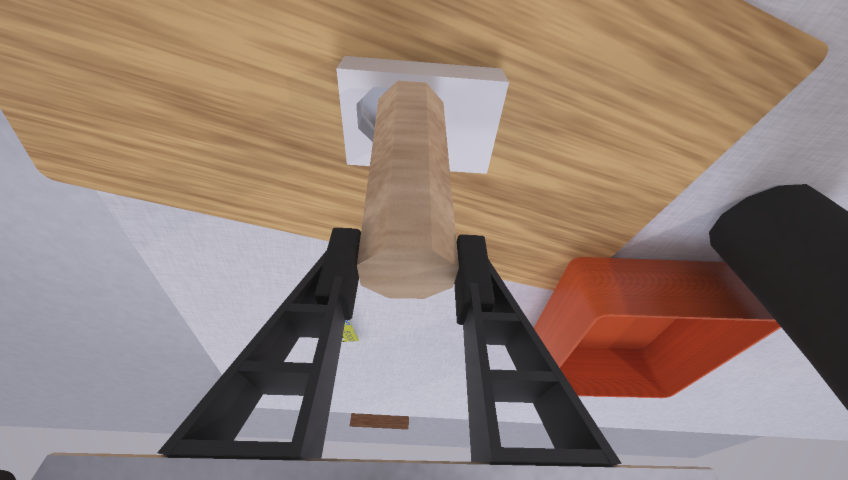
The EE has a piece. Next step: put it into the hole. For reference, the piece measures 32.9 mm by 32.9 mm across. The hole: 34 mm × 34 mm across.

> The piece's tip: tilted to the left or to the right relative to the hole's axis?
Left

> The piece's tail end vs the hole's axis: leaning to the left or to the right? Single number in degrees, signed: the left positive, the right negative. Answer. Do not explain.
-3

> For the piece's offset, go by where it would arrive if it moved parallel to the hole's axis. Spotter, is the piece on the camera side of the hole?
Yes

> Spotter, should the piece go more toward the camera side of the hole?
No

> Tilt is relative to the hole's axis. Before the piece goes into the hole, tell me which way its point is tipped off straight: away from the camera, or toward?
Toward

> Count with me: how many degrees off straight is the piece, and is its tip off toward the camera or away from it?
9 degrees, toward the camera.
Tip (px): (410, 112)
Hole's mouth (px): (386, 118)
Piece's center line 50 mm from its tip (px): (409, 178)
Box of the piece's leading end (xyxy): [378, 80, 442, 139]
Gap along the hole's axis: 15 mm
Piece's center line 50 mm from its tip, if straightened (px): (406, 162)
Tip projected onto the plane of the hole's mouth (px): (411, 102)
